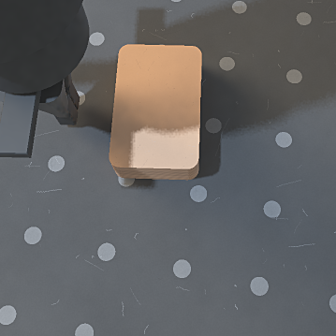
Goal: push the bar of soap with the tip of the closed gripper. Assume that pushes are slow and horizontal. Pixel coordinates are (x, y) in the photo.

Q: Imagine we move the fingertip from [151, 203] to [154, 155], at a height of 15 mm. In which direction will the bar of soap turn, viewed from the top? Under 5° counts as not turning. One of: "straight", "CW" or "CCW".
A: straight
